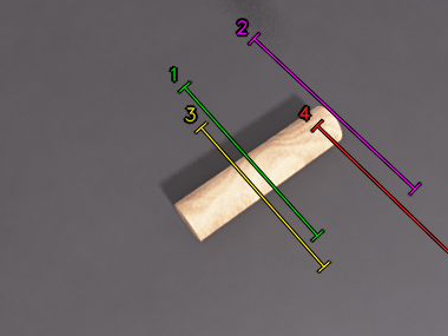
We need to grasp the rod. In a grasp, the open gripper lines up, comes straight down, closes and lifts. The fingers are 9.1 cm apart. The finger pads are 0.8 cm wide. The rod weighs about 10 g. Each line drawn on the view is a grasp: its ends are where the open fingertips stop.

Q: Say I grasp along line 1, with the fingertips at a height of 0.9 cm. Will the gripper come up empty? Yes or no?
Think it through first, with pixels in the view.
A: Open fingertips: (184, 87) and (317, 235)
Way in: clear.
The fingers overlap it by 0.9 cm from their tips.
Width at the pads: 1.6 cm
Once gripped, the pads press on it about 5° from head-on.
Weight: about 10 g
Center of mass: (261, 170), 0.1 cm horizontally from the middle of where it's gripped
The pads can hold that.
Answer: No
